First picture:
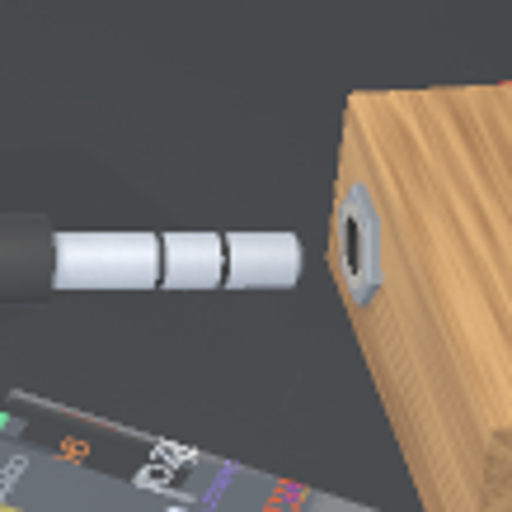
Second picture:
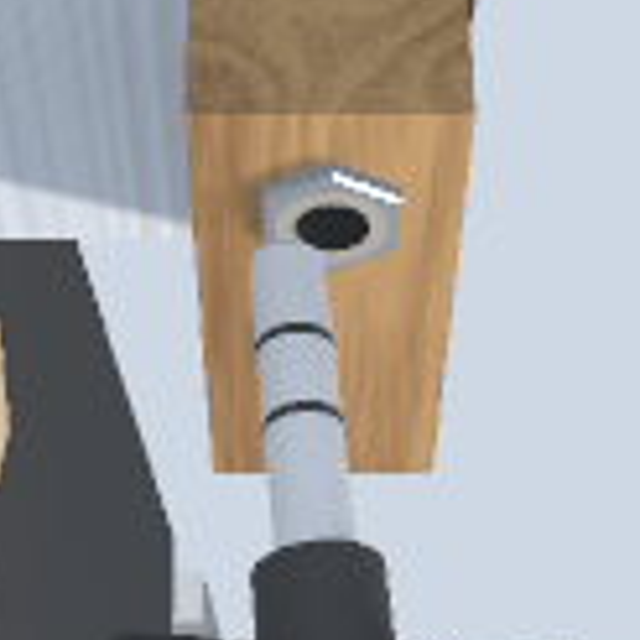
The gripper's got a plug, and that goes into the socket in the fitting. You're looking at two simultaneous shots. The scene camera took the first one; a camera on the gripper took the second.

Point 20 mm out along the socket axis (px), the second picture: [334, 423]
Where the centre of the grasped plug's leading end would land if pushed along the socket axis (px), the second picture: [285, 204]
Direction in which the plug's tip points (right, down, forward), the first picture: [0.96, 0.05, 0.28]
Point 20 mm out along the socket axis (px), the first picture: [182, 257]
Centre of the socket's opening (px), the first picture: [352, 245]
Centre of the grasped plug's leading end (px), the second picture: [285, 255]
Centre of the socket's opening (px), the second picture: [331, 227]
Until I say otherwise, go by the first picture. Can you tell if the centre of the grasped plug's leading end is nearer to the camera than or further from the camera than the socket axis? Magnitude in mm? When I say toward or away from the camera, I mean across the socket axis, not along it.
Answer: Further, 5 mm
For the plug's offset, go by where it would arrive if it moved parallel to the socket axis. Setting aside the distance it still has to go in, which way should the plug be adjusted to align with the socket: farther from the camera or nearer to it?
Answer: Nearer
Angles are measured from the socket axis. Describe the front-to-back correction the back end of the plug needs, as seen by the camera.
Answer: Leaning away from the camera
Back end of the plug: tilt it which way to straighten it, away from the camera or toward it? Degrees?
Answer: Away from the camera, 3.2°
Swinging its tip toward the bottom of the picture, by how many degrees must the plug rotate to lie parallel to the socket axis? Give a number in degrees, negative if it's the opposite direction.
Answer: -3.6
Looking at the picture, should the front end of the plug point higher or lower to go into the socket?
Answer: higher
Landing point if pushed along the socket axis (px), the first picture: [342, 256]
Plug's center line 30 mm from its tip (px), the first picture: [44, 260]
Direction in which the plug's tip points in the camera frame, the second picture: [-0.11, -0.88, 0.47]
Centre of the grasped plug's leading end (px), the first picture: [297, 259]
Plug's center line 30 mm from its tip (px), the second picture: [318, 571]
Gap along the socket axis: 5 mm
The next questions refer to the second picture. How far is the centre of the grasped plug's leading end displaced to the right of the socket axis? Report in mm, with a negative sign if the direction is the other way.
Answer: -4
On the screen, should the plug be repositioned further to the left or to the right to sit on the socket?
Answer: It should be repositioned further to the right.
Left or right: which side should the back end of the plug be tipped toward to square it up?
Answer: Left
